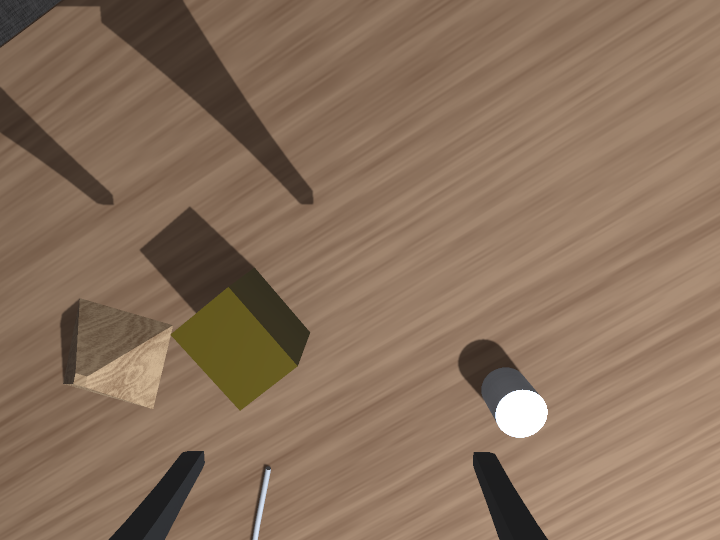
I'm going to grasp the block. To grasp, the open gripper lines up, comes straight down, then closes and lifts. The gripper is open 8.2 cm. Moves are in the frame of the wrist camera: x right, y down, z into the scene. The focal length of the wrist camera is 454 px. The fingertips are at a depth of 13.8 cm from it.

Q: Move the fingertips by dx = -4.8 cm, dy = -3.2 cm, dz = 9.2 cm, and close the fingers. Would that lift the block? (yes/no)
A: yes

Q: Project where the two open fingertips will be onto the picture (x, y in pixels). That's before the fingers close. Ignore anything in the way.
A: (172, 320) and (333, 320)

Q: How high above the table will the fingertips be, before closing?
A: 1.2 cm

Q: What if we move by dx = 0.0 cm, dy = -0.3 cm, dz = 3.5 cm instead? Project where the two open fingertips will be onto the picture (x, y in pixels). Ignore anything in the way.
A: (235, 412) and (450, 412)

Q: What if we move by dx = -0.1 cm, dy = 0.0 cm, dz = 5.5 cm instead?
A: (245, 404) and (438, 404)

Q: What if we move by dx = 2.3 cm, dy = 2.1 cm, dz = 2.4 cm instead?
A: (291, 488) and (519, 489)

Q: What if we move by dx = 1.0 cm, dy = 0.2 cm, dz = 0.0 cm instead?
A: (235, 462) and (504, 463)

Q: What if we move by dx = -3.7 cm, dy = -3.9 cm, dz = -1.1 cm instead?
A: (59, 333) and (350, 334)

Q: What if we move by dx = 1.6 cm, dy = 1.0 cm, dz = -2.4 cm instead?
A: (237, 532) and (561, 534)

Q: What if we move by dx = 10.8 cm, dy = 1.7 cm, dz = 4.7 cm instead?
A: (507, 450) and (709, 451)
